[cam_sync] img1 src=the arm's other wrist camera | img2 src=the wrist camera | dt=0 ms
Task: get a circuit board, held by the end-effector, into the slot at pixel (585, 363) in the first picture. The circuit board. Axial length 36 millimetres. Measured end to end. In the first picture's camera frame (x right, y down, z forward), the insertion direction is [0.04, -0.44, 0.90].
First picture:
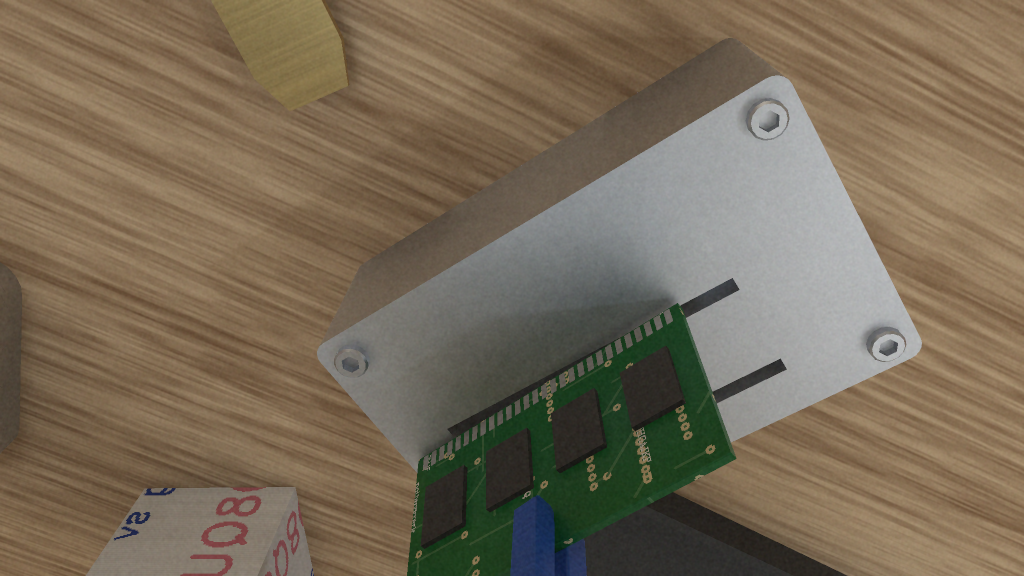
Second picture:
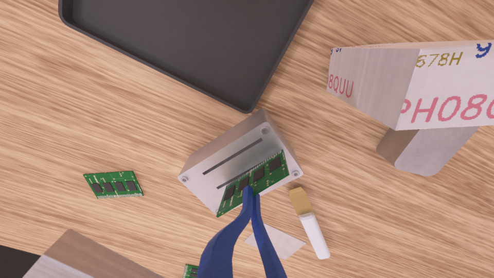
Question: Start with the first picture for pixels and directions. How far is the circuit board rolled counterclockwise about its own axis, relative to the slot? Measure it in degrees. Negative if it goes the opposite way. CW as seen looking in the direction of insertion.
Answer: 4
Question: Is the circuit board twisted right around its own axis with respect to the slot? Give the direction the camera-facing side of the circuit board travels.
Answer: no
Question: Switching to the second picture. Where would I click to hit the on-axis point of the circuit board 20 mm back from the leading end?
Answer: [251, 183]
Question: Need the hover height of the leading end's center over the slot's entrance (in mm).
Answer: 1 mm
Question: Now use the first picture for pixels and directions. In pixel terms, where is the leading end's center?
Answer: [542, 388]
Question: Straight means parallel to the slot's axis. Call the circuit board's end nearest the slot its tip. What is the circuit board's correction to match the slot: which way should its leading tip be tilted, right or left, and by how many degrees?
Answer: Right, 3 degrees
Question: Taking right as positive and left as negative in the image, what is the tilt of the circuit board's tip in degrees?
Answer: -3°
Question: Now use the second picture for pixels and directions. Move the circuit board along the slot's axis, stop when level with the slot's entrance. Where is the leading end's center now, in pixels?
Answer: [253, 168]
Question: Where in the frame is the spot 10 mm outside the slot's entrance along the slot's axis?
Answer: [243, 181]
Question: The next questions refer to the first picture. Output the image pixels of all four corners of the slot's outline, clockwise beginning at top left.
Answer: [447, 429], [732, 277], [739, 289], [455, 438]
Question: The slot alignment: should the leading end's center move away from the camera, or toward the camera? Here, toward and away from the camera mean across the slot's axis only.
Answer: toward
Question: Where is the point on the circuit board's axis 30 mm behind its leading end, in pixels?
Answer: [553, 517]
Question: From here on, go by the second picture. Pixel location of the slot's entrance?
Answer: [244, 173]
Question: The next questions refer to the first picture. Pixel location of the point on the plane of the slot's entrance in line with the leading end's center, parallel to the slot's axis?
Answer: [542, 385]
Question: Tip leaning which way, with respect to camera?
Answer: Toward the camera.
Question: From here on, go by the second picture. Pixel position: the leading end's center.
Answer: [253, 169]
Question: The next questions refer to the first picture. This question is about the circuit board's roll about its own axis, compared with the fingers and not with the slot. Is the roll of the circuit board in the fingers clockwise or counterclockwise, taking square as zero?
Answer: clockwise
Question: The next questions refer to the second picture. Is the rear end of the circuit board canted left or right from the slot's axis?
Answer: left
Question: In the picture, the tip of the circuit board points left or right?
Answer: right
